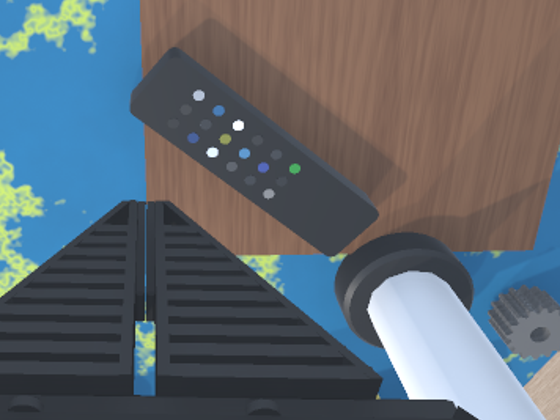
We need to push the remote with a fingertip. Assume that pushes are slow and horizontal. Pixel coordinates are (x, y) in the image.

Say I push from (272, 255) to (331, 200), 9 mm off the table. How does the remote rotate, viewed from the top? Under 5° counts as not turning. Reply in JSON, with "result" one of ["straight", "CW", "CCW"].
{"result": "CCW"}
